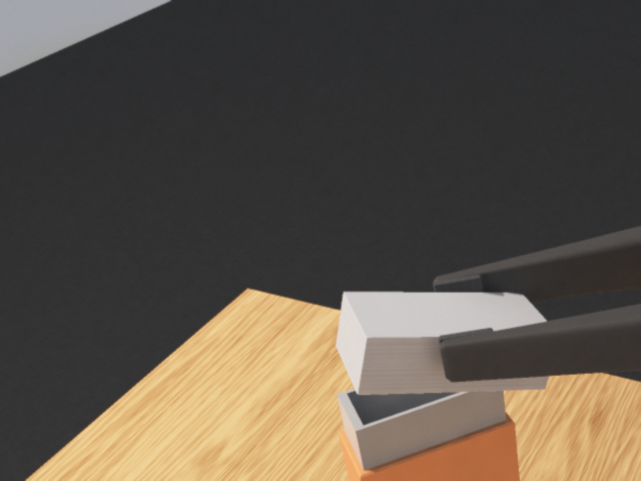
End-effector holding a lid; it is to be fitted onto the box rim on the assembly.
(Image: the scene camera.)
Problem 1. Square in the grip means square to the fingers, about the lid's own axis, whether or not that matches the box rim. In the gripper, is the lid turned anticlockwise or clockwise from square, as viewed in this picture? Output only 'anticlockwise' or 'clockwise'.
anticlockwise
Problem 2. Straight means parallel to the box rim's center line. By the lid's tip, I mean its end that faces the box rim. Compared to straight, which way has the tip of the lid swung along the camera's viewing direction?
Toward the camera
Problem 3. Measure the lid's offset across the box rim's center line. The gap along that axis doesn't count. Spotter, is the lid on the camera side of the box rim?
Yes
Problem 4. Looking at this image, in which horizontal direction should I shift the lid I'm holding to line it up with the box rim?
To the left.
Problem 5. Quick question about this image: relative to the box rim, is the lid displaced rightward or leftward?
It's displaced rightward.
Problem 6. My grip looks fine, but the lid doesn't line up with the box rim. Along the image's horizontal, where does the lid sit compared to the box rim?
To the right of it.
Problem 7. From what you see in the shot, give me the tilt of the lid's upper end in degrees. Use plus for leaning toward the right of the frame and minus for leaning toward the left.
17.0°
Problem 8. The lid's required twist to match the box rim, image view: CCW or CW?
CCW
